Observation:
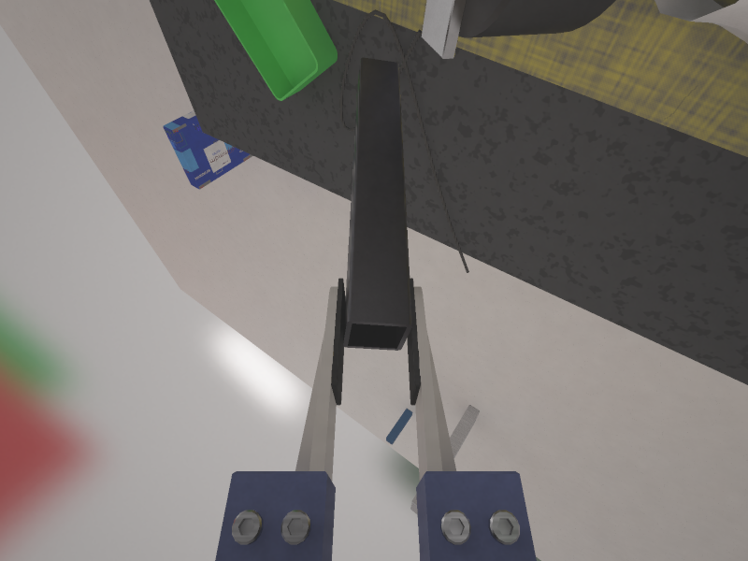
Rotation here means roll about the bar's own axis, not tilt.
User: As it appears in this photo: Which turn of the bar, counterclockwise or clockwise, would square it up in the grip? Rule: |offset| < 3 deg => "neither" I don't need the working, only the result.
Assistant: counterclockwise
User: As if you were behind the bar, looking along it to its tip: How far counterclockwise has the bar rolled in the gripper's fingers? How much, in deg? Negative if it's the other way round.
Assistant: -8
